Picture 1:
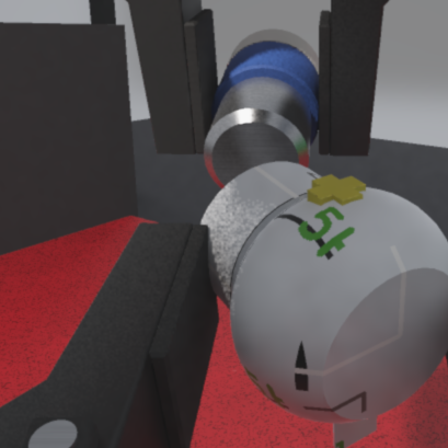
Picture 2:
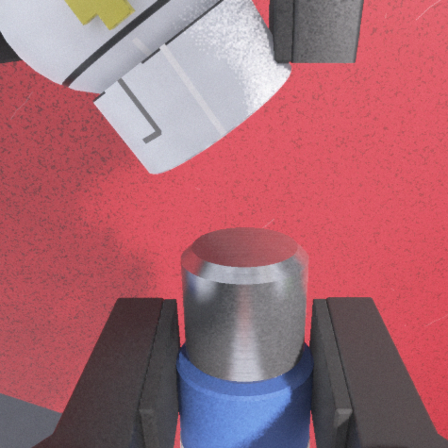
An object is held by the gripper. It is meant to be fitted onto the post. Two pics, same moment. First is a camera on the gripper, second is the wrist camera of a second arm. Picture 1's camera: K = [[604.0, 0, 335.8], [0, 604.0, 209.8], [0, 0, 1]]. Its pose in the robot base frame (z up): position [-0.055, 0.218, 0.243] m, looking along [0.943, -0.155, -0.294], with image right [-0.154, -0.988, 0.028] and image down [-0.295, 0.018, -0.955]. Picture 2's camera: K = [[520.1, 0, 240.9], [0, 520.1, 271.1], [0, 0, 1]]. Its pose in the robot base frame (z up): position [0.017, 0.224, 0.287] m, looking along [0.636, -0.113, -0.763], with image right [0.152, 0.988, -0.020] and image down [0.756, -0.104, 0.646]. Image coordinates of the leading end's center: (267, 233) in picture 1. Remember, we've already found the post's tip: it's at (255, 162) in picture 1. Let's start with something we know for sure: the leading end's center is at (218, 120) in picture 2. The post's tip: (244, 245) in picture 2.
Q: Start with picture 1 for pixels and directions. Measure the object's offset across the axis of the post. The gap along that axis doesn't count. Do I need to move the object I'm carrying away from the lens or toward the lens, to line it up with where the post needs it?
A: I need to move it toward the lens.
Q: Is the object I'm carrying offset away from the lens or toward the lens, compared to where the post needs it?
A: It's offset away from the lens.
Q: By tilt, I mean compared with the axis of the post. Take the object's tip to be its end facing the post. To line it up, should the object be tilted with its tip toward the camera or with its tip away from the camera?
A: Tilt it 12.2° with its tip toward the camera.
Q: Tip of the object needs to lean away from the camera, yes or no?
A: No
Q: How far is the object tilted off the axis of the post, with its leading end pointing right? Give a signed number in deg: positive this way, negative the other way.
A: -32.5
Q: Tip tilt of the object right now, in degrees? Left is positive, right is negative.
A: +32.5°
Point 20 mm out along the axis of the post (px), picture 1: (243, 213)
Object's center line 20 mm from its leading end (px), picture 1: (327, 285)
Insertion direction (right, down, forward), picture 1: [0.00, -0.54, 0.84]
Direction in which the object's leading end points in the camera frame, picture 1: [-0.57, -0.40, 0.72]
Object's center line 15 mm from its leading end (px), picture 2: (161, 38)
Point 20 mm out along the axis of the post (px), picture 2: (244, 127)
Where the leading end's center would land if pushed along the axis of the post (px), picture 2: (221, 237)
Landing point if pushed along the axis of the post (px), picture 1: (276, 179)
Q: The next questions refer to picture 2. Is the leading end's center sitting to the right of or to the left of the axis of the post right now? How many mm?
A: Left, 4.1 mm
